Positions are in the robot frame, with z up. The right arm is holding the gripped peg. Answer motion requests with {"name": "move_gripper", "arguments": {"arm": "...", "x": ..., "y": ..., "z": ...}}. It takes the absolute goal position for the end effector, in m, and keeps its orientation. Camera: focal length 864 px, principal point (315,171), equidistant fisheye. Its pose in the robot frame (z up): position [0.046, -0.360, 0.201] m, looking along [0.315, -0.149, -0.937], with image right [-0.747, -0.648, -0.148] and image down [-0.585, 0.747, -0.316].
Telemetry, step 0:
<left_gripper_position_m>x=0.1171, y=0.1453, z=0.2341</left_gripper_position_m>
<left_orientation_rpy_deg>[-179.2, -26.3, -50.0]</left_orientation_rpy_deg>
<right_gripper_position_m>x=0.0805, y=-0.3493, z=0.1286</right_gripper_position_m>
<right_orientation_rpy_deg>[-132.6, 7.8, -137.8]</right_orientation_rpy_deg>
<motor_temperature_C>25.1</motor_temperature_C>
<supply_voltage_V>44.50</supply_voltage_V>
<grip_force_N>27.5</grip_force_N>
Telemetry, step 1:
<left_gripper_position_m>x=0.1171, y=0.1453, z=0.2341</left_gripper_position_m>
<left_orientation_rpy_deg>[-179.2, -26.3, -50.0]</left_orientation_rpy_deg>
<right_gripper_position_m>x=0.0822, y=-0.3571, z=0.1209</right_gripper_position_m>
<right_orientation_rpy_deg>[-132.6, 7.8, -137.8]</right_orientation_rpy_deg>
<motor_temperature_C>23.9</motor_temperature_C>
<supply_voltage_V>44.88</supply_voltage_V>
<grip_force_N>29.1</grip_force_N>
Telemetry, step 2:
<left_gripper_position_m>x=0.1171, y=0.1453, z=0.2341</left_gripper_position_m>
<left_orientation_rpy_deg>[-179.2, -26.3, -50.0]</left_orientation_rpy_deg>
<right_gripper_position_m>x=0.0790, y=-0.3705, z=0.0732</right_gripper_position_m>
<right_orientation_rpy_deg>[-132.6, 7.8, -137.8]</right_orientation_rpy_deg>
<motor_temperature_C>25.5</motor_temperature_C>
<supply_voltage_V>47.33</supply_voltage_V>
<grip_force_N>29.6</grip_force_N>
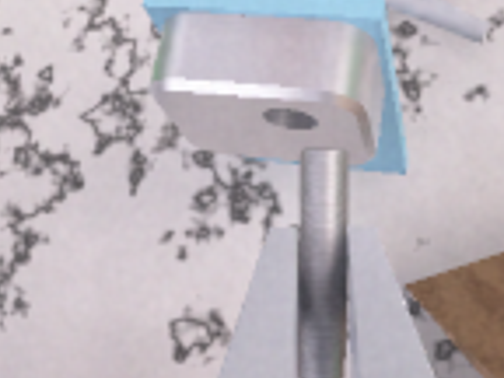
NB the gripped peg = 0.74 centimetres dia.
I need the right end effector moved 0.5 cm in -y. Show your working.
Now at x=0.0790, y=-0.3705, z=0.0732
Move by x=0.0000, y=-0.0050, z=0.0000
x: 0.0790 + 0.0000 = 0.0790
y: -0.3705 - 0.0050 = -0.3755
z: 0.0732 + 0.0000 = 0.0732
=> {"name": "move_gripper", "arguments": {"arm": "right", "x": 0.0790, "y": -0.3755, "z": 0.0732}}

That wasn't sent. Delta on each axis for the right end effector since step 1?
x=-0.0032, y=-0.0134, z=-0.0477
